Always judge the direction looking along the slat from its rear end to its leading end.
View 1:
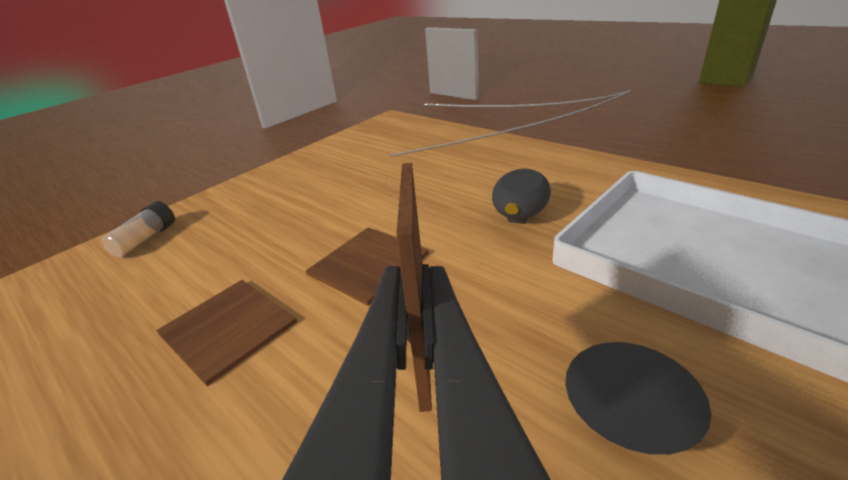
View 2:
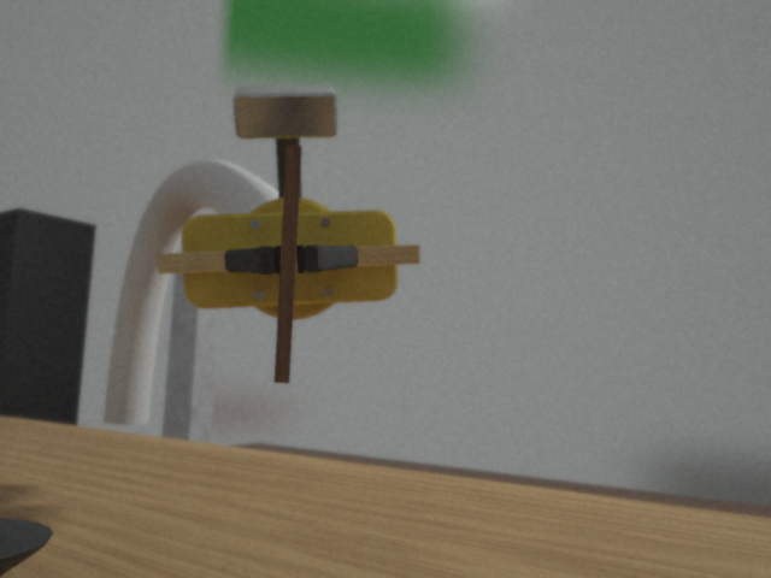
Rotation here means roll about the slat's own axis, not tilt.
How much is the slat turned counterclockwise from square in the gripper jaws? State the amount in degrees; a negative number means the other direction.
5
